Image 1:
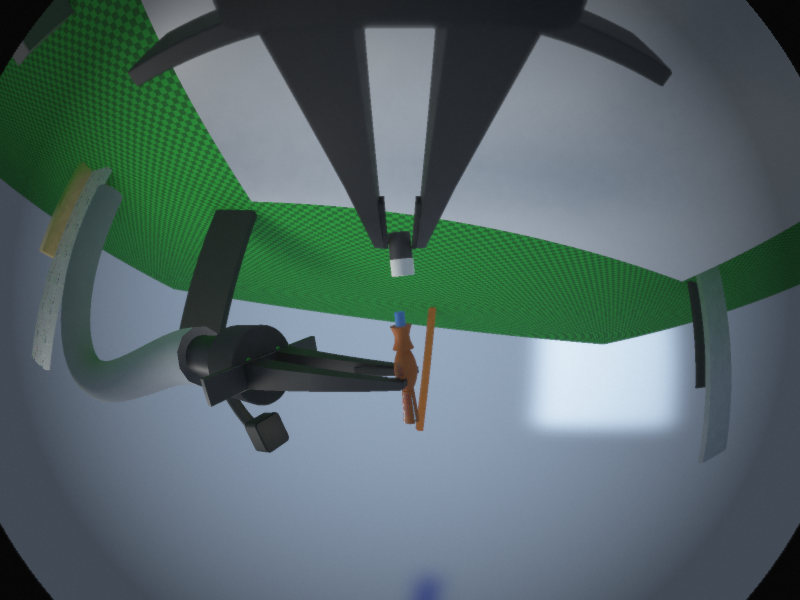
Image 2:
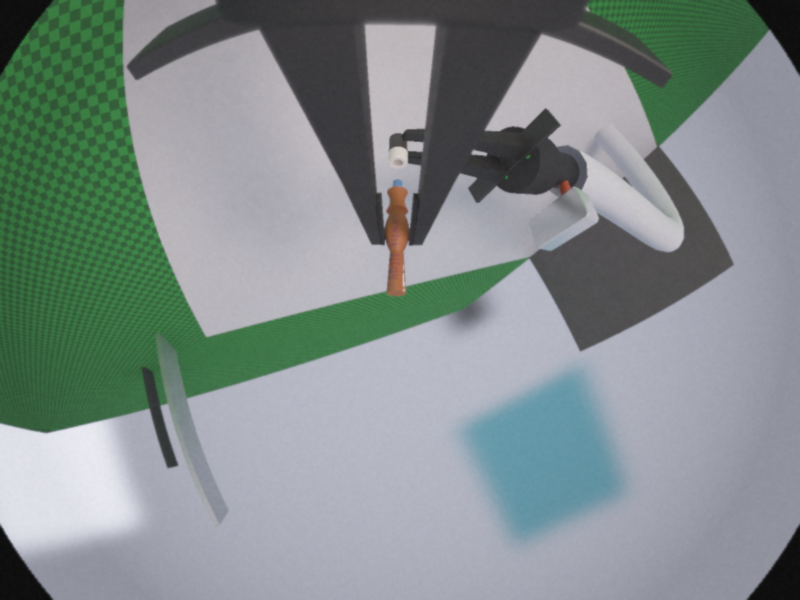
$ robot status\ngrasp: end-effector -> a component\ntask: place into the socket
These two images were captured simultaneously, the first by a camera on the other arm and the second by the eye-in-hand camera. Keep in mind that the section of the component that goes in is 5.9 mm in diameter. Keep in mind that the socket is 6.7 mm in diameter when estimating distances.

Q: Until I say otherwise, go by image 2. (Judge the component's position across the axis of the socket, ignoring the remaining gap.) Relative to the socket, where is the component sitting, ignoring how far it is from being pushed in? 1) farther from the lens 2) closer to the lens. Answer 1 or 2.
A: 2

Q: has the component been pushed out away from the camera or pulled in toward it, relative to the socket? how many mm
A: pulled in toward the camera, 5 mm

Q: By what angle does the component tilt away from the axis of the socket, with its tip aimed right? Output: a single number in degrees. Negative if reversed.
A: 0.0
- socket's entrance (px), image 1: (403, 275)
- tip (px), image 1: (399, 311)
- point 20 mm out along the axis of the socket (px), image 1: (407, 310)
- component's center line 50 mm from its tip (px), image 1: (408, 392)
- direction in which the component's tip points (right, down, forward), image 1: [-0.11, -0.99, -0.11]
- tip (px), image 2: (397, 181)
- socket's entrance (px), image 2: (397, 163)
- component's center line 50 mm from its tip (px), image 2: (396, 256)
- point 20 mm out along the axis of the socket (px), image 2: (397, 186)
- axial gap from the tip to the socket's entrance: 20 mm
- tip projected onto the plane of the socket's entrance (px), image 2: (397, 158)
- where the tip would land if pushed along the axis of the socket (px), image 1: (395, 276)
